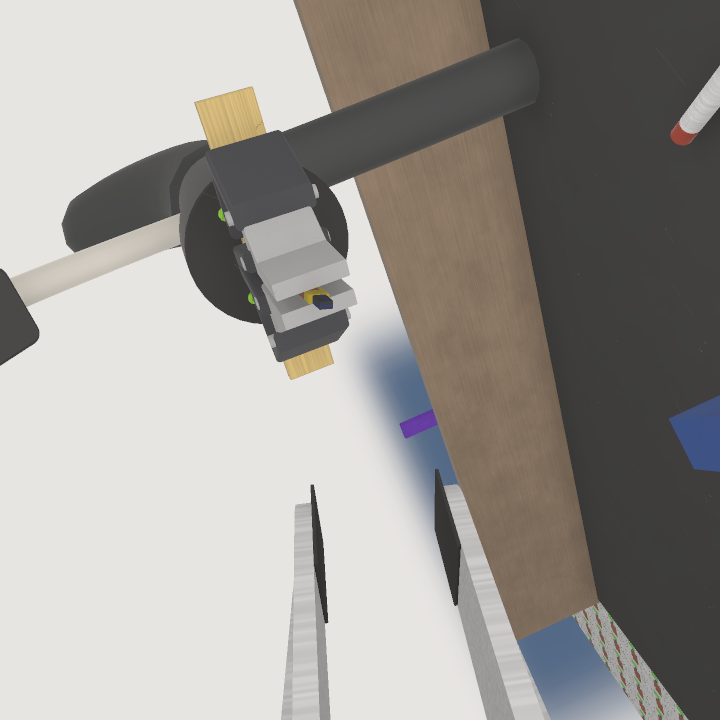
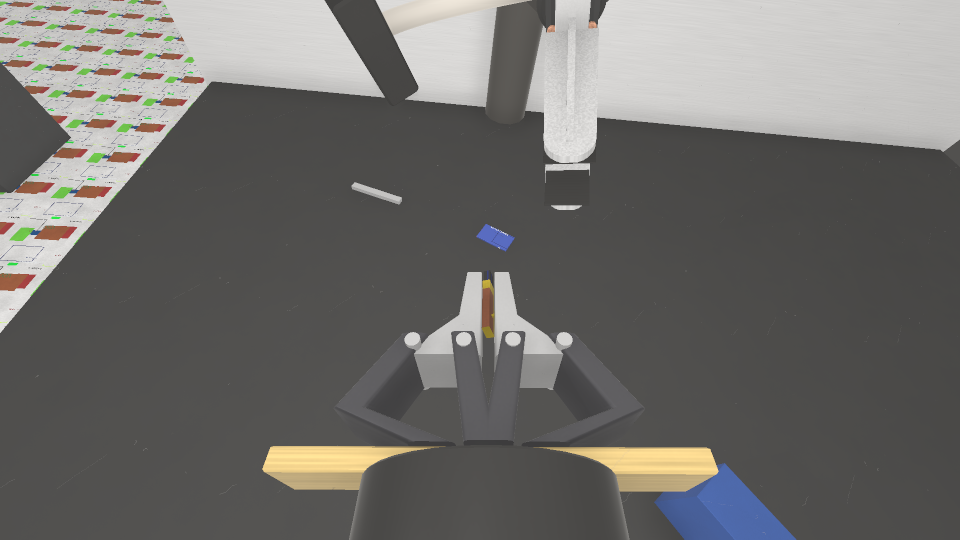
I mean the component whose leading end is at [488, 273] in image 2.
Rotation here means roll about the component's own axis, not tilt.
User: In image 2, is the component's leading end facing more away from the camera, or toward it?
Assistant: Away
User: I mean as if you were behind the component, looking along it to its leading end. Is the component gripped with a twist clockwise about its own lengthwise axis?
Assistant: No
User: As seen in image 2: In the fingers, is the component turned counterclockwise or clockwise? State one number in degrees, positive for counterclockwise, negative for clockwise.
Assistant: 16.9
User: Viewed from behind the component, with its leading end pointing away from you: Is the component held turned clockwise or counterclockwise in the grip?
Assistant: Counterclockwise
